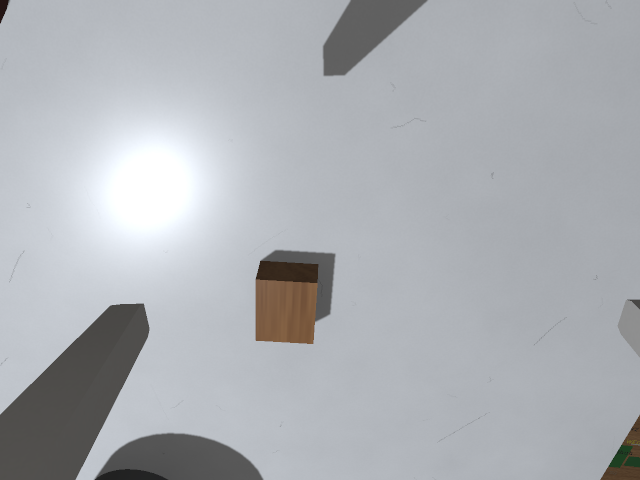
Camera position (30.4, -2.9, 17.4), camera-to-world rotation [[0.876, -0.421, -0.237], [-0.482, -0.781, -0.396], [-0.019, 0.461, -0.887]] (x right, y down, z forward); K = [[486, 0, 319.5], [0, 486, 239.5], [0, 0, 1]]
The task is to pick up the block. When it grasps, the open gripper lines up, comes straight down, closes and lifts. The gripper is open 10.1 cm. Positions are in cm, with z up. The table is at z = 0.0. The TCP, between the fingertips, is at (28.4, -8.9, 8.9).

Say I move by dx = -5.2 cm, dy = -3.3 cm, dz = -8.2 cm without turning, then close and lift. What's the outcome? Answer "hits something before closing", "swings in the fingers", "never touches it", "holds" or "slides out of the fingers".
holds

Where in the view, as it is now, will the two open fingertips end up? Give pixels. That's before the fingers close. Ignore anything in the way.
(164, 303) and (407, 301)

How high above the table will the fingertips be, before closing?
0.7 cm

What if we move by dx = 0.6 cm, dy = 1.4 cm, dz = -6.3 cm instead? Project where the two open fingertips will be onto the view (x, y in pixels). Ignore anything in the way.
(201, 157) and (524, 152)

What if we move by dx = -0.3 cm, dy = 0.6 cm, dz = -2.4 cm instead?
(154, 248) and (552, 243)

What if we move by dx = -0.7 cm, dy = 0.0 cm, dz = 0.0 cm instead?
(120, 329) and (587, 326)

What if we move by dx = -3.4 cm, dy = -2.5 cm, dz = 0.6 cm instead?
(90, 458) and (510, 458)

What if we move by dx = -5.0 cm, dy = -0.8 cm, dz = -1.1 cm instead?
(30, 383) and (409, 382)

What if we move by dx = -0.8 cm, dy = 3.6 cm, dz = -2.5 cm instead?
(59, 157) and (489, 150)
